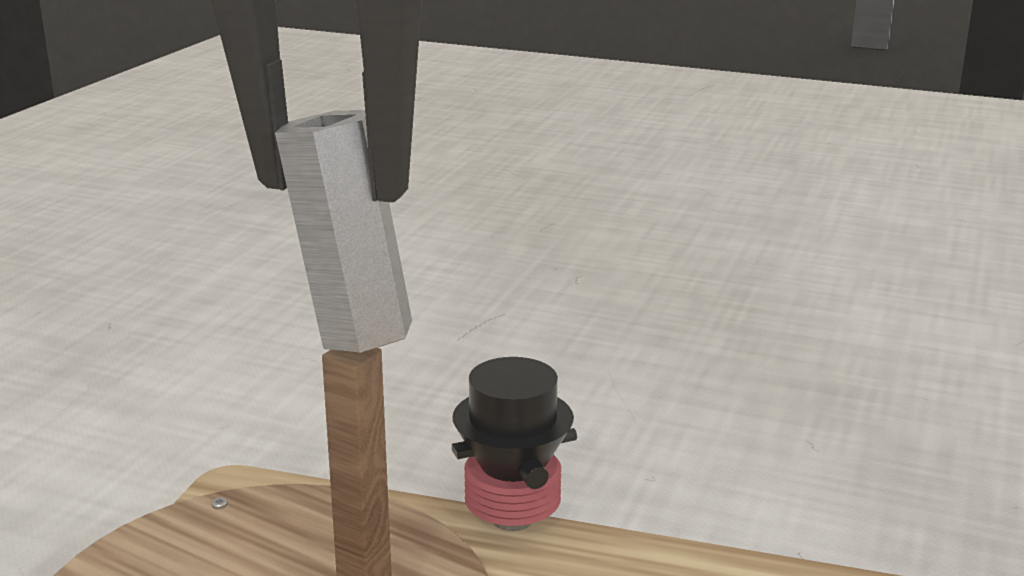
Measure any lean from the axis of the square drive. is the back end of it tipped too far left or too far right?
left
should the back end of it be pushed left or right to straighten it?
right
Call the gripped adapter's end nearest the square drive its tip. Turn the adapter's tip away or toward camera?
away
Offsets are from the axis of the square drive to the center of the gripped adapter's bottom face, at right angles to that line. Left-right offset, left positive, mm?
-3.7 mm
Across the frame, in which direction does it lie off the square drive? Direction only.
right
